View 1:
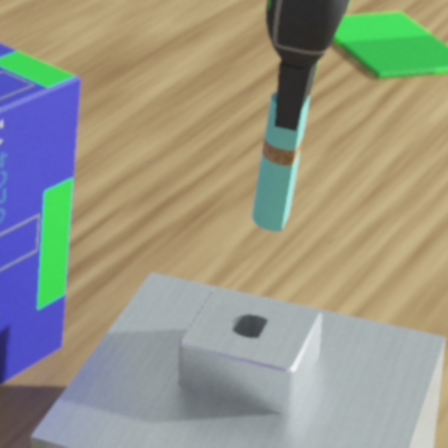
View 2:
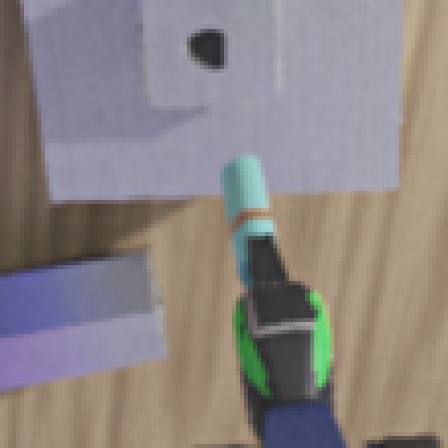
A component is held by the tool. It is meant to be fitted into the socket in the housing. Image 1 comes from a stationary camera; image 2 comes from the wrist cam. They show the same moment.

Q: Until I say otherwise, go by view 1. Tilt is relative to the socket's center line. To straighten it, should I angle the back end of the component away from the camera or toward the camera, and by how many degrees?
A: Away from the camera, 1.7 degrees
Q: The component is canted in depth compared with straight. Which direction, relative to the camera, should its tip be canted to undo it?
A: Toward the camera
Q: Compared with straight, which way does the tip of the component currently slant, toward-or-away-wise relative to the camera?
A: Away from the camera
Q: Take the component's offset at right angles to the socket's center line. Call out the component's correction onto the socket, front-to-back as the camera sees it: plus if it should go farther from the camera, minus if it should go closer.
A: +6.2 mm
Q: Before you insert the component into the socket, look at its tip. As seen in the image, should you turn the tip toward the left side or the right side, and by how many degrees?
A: The right side, 5.8 degrees
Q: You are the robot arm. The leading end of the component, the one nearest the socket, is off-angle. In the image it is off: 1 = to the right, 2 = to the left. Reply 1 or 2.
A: 2
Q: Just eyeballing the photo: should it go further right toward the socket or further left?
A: It should go further left.
